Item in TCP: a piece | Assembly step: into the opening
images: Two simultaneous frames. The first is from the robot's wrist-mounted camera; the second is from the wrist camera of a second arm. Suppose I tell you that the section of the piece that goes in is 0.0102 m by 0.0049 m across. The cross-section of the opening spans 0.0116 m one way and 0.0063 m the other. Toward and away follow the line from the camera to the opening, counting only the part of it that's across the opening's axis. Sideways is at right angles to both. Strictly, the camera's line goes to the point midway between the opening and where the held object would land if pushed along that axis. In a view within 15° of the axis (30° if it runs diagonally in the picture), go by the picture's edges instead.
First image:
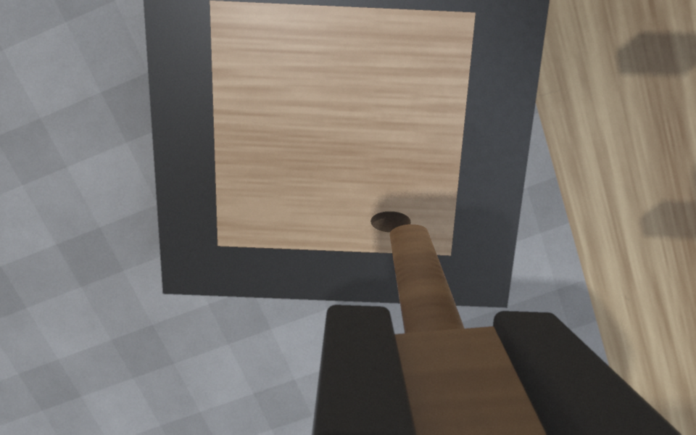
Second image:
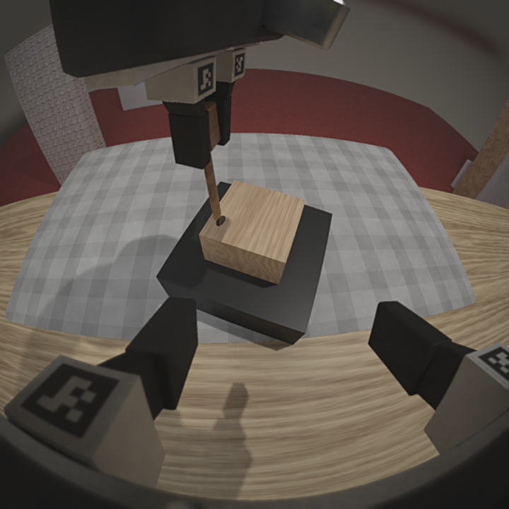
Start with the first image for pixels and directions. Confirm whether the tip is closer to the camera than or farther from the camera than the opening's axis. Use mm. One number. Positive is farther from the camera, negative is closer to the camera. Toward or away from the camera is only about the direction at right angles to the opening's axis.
1.6
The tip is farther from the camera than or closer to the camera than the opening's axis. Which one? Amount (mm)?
farther, 1.6 mm
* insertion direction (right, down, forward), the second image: [-0.04, 0.54, 0.84]
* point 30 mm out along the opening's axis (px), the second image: x=218, y=191
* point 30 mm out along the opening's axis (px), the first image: x=401, y=256
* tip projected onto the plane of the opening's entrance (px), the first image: x=404, y=222
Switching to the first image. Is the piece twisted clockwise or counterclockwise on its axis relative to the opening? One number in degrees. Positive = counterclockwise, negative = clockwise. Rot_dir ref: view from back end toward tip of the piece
9
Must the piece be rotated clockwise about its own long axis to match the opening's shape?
yes
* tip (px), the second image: x=217, y=215
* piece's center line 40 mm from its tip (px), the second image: x=208, y=169
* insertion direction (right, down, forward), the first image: [0.00, -0.25, 0.97]
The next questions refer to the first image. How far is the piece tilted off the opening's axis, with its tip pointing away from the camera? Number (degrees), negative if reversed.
-4
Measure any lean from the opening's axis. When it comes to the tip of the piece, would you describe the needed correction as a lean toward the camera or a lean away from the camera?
Away
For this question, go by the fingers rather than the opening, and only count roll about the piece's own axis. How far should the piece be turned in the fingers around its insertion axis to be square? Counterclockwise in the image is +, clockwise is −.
-9°
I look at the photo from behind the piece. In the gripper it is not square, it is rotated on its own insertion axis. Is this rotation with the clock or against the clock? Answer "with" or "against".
against
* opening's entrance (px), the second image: x=220, y=220
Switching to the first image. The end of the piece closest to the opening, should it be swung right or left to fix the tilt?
It should be swung left.
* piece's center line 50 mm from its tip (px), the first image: x=437, y=342
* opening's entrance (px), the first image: x=390, y=221
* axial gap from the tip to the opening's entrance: 9.6 mm
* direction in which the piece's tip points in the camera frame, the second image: [0.03, 0.58, 0.82]
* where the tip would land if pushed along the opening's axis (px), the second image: x=218, y=224
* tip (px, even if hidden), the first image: x=408, y=232
